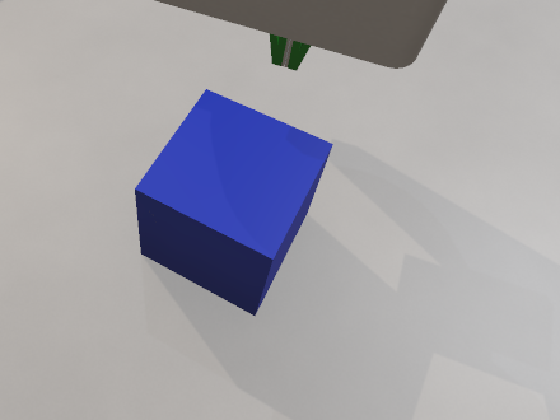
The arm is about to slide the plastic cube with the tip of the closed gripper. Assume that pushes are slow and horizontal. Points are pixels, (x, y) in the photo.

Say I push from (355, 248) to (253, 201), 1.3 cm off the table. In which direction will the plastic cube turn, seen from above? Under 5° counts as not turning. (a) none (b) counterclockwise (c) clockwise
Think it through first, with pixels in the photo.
In the photo, it goes mostly left.
The center of mass is at (230, 202). Projected to the push's height, it's at (228, 217).
The push's line passes above the center of mass.
Pushing left, above the center of mass, turns it counterclockwise.
Answer: b
